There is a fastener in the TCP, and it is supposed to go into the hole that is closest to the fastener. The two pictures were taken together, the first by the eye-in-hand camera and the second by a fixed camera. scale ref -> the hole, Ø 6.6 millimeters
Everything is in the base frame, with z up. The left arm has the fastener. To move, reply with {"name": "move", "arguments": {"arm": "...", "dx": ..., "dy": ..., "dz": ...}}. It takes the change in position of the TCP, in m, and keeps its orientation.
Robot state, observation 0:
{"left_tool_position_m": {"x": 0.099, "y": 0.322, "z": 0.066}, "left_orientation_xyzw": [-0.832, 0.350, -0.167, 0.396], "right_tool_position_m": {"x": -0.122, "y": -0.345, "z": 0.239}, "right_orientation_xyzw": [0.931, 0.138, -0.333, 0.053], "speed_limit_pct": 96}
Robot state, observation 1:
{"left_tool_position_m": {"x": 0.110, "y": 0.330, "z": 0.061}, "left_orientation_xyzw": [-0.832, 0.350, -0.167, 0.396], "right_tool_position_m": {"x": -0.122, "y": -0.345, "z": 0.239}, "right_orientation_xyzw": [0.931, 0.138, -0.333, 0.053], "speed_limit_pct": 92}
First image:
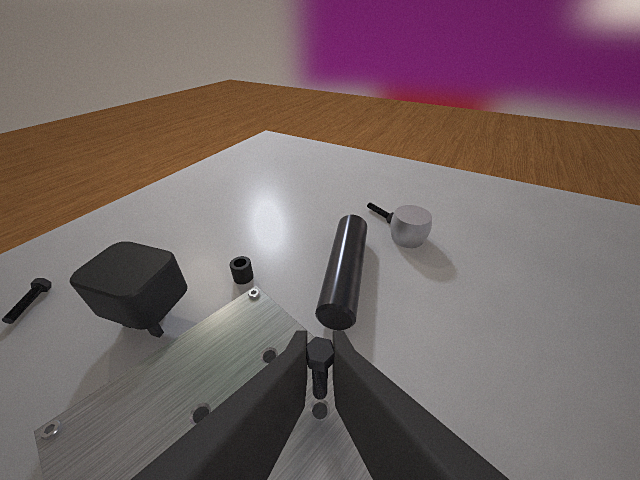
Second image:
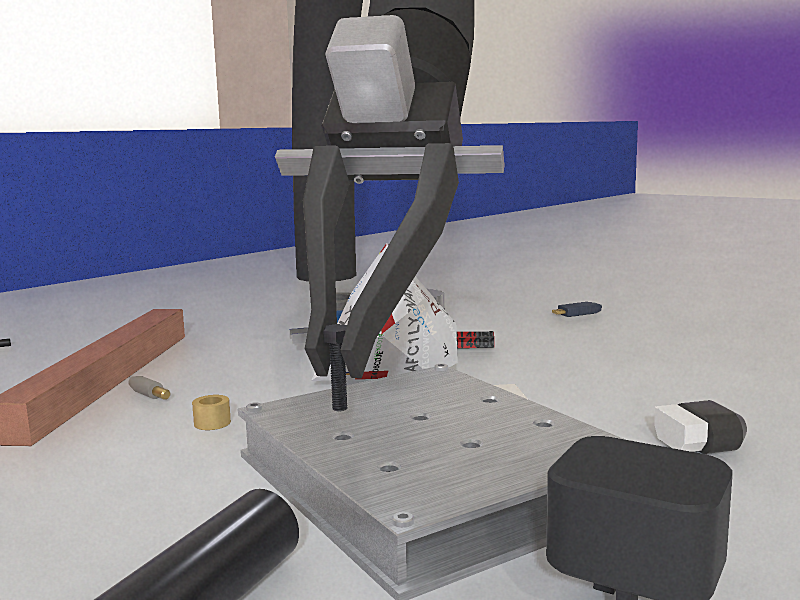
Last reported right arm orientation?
[0.931, 0.138, -0.333, 0.053]

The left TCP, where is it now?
{"x": 0.110, "y": 0.330, "z": 0.061}

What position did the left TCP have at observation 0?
{"x": 0.099, "y": 0.322, "z": 0.066}
